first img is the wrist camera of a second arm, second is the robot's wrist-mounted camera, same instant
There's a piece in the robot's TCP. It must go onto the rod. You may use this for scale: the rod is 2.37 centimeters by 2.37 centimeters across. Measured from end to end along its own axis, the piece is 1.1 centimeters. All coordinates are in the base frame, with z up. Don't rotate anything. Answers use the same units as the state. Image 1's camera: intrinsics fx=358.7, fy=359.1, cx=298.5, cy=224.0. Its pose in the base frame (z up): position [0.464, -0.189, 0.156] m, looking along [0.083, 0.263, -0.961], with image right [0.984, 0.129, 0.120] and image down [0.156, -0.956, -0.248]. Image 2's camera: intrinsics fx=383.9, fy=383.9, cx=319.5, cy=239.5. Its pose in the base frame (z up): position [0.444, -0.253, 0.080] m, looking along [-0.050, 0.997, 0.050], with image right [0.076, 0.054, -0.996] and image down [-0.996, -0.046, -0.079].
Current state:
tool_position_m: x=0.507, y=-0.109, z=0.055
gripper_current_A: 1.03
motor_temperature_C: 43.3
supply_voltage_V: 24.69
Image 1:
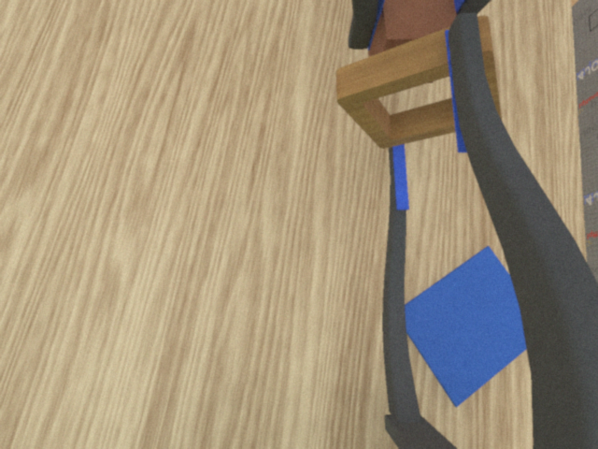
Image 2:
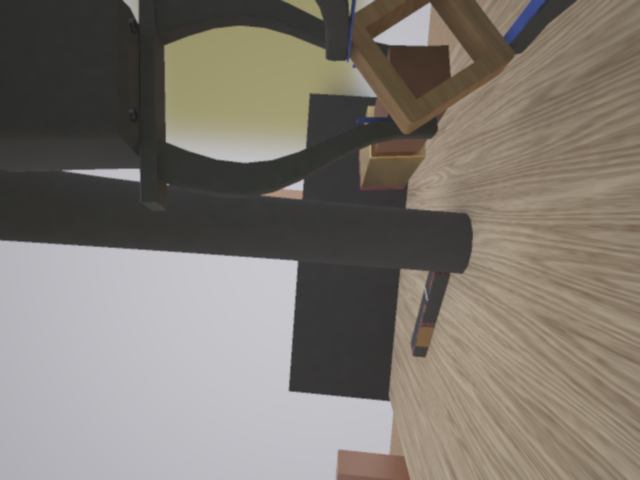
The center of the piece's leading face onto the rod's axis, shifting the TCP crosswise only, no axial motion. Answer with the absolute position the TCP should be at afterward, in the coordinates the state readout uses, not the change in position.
x=0.506, y=-0.109, z=0.052
